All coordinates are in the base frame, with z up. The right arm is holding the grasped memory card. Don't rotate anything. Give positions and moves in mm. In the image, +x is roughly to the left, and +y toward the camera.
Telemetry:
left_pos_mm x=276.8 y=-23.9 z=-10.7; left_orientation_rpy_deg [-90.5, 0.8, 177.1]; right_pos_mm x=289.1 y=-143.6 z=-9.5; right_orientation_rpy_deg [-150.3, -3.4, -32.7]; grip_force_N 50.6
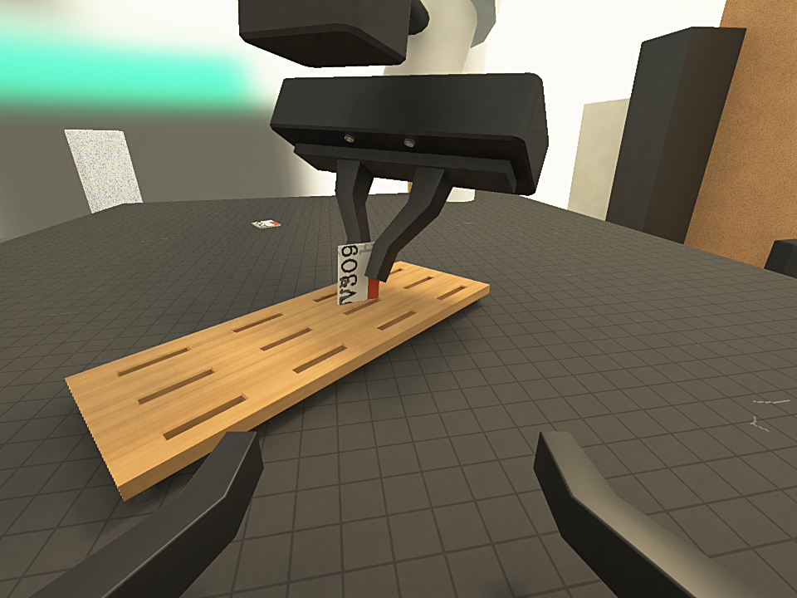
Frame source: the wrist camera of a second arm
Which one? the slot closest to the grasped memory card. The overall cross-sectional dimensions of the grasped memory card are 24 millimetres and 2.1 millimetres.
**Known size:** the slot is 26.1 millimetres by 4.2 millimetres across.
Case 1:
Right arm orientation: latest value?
[-150.3, -3.4, -32.7]
